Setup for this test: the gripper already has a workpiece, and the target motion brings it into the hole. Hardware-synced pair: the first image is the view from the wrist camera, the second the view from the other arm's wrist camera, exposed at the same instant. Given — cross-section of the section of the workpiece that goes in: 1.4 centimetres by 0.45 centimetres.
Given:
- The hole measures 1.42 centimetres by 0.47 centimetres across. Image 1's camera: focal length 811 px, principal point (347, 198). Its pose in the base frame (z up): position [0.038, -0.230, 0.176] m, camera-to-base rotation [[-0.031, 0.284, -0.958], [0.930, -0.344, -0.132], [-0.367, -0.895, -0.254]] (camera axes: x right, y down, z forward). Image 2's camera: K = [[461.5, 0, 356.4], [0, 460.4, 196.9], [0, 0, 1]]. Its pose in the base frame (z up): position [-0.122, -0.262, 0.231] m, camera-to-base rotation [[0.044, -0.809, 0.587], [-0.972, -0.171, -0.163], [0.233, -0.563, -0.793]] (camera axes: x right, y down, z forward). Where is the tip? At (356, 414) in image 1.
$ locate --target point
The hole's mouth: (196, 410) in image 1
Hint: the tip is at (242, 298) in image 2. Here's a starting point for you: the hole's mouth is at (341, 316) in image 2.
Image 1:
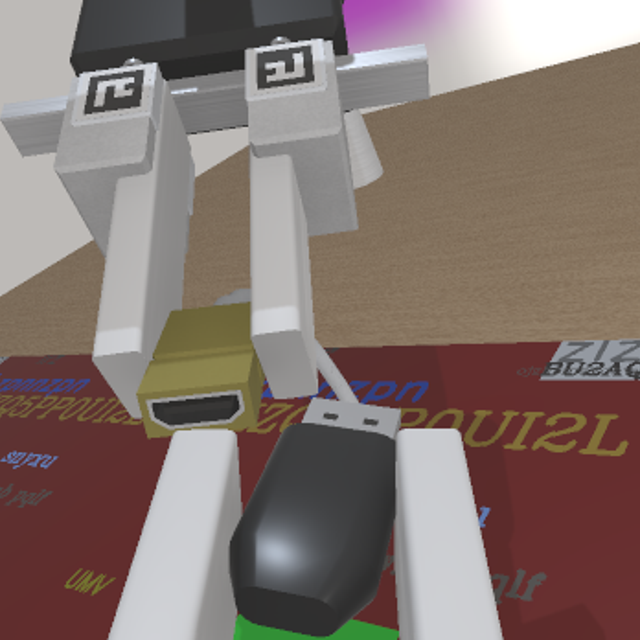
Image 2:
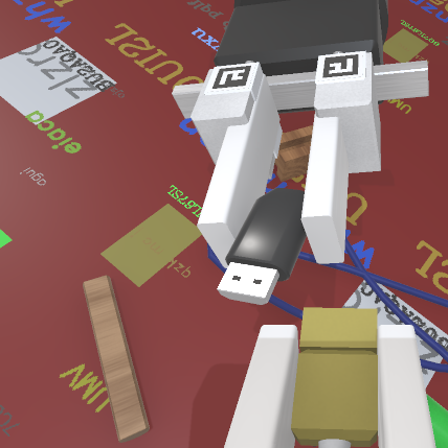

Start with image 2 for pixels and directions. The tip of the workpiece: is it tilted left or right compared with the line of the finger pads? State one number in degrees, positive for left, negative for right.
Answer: 13
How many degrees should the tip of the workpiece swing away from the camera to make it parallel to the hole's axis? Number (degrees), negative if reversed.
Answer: -2
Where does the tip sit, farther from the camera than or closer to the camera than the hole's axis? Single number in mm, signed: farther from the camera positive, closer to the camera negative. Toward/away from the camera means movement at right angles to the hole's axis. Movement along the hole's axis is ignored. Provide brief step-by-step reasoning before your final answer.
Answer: Image 2: tip at (242, 298), hole at (341, 316)
Image 1: tip at (356, 414), hole at (196, 410)
Let g be the gap along the axis, d the offset away from image 2's camera, and s the offset to the right in image 2
s ≈ -25.6 mm
In image 2 it looks 3.4 mm out along the axis: 0.9 g - 0.44 d - 0.05 s = 3.4
In image 1 it looks -5.4 mm out along the axis: 0.6 g + 0.66 d + 0.46 s = -5.4
Solving: g = 4.9 mm, d = 5.2 mm
So: 5.2
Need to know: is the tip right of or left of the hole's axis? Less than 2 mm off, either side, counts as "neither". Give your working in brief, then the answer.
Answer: Tip at (242, 298), hole at (341, 316)
Gap along the axis ≈ 4.9 mm
Pushed straight in, it lands at (239, 315)
Its miss has a component of 101.0 px left
Scale that way ≈ 3.94 px/mm
Offset = 101.0 / 3.94 = 25.6 mm
So: left
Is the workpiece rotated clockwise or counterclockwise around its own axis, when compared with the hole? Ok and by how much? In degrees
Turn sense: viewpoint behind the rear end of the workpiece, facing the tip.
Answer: clockwise, 7°
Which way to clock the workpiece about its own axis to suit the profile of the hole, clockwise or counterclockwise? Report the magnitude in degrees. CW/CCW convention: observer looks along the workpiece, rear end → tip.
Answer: counterclockwise, 7°
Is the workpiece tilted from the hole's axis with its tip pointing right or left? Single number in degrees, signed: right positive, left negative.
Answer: -13
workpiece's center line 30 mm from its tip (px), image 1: (303, 564)
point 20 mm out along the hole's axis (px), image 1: (172, 496)
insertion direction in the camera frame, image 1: [0.00, -0.36, 0.93]
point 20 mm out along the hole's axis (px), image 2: (344, 250)
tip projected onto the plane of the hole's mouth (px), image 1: (356, 395)
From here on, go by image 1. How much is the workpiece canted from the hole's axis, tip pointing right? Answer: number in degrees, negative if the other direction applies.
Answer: 13
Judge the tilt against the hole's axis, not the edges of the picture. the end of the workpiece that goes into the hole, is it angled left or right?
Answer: right
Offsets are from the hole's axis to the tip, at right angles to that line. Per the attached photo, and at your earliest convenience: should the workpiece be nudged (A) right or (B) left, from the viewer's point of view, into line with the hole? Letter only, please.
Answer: B
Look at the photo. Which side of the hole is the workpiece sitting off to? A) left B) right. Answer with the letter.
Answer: B
